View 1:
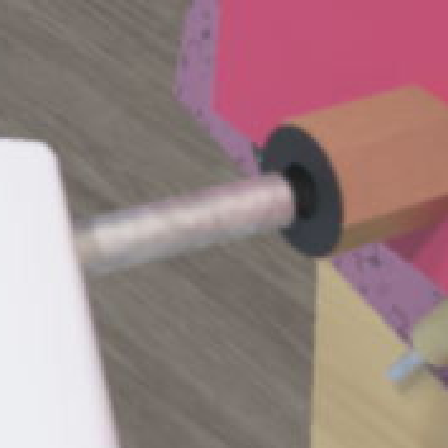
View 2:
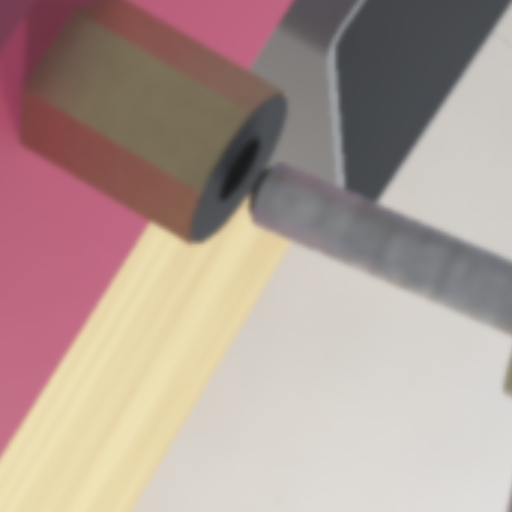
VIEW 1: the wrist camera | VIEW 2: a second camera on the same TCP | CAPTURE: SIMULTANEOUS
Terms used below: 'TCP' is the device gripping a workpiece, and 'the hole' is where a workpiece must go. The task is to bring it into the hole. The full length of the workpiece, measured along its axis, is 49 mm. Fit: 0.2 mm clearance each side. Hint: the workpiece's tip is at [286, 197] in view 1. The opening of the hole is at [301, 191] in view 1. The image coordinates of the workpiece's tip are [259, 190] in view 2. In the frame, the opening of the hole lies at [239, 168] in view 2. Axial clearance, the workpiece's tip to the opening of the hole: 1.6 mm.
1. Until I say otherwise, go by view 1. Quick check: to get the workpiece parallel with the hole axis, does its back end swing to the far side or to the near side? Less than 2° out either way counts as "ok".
Near side
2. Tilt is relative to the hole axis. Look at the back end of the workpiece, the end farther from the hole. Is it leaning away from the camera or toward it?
Away
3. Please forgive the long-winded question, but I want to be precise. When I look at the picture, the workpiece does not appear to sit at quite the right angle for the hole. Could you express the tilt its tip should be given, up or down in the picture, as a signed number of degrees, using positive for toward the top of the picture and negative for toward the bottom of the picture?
+3°
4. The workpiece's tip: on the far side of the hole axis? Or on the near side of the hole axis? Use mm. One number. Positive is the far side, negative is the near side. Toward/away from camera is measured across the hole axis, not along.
-0.5
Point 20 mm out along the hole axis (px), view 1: [60, 264]
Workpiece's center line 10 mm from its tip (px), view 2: [414, 256]
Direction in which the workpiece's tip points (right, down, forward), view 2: [-0.92, -0.38, 0.11]
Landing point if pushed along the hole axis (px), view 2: [235, 176]
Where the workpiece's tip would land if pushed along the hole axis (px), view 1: [305, 192]
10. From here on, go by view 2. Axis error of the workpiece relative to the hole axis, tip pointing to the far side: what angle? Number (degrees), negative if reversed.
2
